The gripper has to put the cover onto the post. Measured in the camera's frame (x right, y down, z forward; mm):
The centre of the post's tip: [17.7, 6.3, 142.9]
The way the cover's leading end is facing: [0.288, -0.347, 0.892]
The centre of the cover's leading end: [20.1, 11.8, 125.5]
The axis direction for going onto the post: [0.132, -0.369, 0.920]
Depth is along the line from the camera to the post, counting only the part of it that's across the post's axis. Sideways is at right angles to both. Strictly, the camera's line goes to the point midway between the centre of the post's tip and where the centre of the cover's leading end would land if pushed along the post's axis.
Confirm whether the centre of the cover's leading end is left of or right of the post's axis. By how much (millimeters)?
right, 4.9 mm

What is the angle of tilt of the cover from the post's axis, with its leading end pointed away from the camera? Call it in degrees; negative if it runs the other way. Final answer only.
1

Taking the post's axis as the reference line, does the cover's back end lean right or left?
left

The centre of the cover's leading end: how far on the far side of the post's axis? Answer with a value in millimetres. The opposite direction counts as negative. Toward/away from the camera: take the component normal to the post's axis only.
-1.2
